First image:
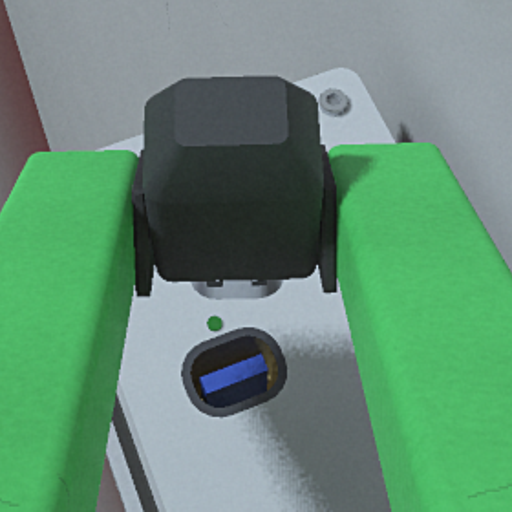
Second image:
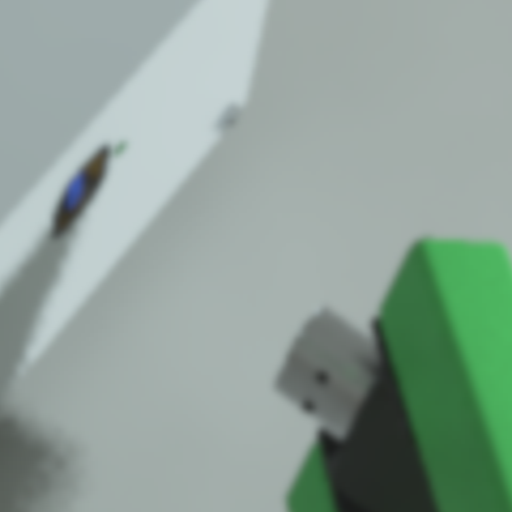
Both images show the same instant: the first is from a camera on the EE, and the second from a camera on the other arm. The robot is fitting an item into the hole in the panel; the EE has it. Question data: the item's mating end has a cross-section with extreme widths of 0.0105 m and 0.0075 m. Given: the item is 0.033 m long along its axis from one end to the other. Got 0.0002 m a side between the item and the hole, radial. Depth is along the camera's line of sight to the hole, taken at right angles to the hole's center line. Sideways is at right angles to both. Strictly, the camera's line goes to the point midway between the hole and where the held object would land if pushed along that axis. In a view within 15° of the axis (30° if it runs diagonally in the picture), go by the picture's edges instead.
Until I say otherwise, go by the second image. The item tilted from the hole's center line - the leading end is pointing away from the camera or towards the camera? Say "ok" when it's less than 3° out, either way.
ok
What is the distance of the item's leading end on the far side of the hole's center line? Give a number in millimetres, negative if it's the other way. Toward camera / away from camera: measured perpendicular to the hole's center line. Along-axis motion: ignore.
1
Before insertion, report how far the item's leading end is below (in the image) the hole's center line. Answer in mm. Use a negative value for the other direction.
-1
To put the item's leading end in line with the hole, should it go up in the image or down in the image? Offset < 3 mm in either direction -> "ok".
ok
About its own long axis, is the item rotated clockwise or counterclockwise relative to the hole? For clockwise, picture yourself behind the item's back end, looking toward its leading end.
Clockwise
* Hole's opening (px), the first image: [234, 371]
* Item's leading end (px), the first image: [236, 267]
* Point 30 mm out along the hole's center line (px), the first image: [234, 269]
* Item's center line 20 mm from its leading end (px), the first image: [233, 179]
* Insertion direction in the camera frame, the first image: [0.02, 0.59, 0.81]
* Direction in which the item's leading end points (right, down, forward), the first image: [0.04, 0.58, 0.81]
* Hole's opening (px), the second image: [80, 191]
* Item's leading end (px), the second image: [298, 346]
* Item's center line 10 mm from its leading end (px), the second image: [378, 404]
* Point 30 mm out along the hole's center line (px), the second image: [307, 360]
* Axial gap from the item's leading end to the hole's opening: 28 mm
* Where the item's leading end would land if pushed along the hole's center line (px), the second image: [85, 188]
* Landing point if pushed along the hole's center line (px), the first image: [236, 363]
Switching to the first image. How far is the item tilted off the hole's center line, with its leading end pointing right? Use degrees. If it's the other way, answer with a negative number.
1
